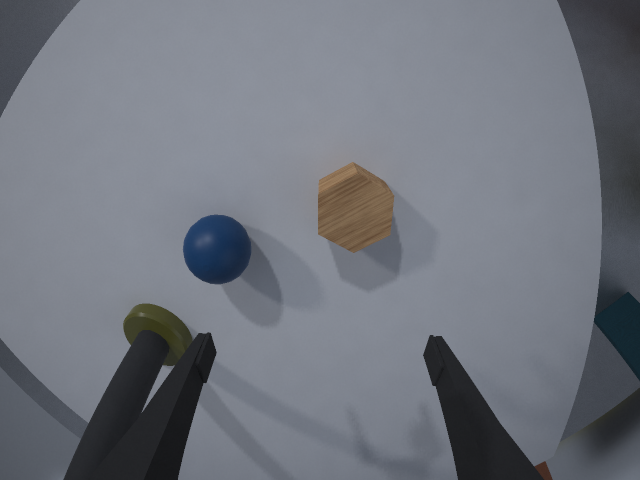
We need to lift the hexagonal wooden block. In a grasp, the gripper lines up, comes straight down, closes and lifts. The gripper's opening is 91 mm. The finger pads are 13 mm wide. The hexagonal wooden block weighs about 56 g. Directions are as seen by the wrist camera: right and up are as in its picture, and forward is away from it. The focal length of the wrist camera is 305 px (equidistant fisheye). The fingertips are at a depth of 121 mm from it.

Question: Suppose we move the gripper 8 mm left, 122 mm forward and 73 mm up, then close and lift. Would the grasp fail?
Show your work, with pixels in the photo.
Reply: Open fingertips: (254, 203) and (366, 204)
Their height above the table: 11 mm
Way in: a finger hits the hexagonal wooden block at (372, 209).
Answer: Yes.
